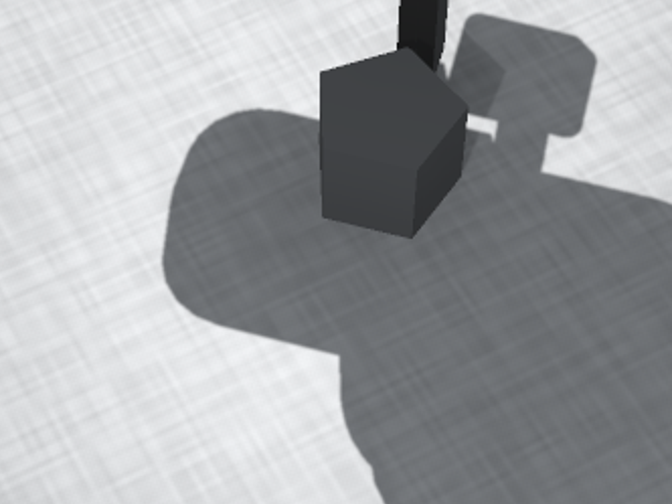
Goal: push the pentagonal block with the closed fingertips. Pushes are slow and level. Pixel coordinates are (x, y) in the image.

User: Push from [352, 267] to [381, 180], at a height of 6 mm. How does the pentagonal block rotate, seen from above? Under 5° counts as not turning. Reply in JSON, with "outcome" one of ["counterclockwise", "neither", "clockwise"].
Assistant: {"outcome": "neither"}
